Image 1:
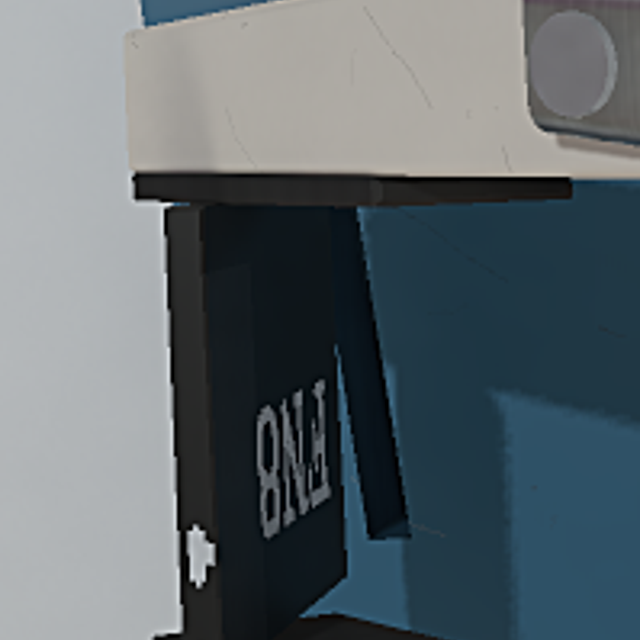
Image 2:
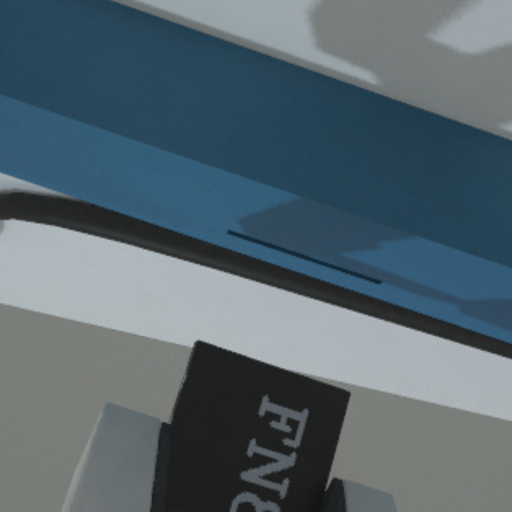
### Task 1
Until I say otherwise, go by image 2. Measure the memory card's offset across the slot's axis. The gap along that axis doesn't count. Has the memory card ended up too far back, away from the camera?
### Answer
No
